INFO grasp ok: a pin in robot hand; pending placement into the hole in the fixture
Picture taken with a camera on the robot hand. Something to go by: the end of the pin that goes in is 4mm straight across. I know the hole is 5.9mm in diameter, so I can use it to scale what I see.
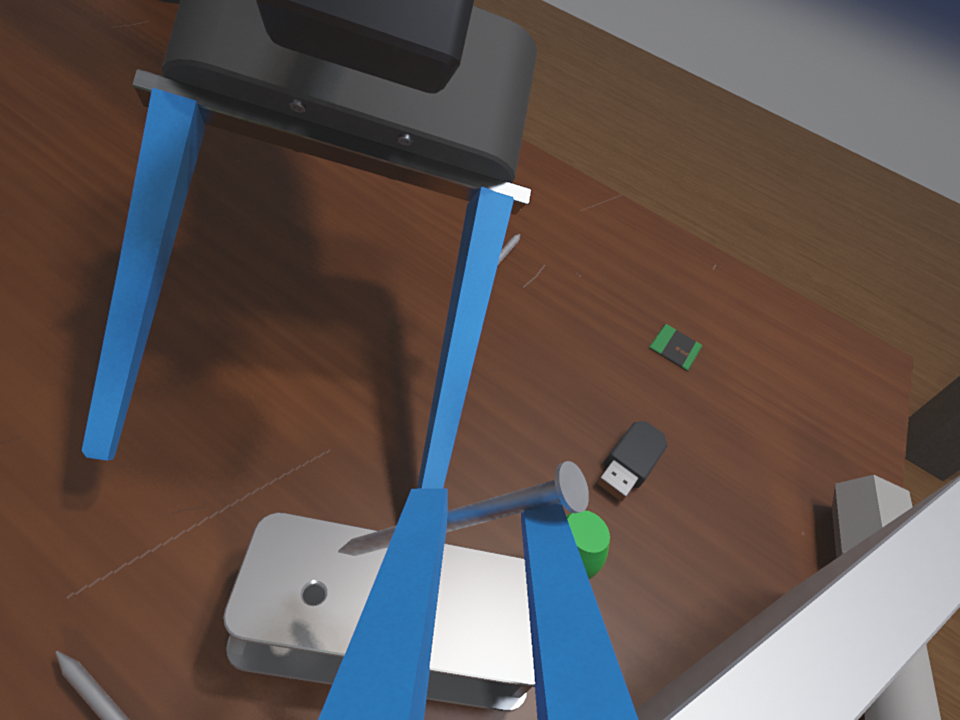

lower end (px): (338, 551)
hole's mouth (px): (314, 593)
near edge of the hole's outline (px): (312, 604)
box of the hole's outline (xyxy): [302, 582, 325, 604]
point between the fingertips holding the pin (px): (484, 501)
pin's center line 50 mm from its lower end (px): (501, 506)
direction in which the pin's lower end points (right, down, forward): [-0.74, 0.35, 0.57]
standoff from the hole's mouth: 26.4 mm
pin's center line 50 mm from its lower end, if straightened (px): (365, 422)
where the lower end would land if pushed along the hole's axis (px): (329, 597)
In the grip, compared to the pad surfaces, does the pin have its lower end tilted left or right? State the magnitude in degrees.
left, 49°
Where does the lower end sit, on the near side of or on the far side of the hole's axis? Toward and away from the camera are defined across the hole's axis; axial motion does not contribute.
near side
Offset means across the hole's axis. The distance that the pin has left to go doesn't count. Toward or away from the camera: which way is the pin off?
Toward the camera
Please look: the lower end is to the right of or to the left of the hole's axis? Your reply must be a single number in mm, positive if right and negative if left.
+4.0
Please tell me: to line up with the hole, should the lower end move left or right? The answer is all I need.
left
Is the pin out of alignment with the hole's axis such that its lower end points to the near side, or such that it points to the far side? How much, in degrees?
far side, 10°
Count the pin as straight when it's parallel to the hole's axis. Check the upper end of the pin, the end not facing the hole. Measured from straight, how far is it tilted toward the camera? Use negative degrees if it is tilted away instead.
10°
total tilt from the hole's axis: 35°
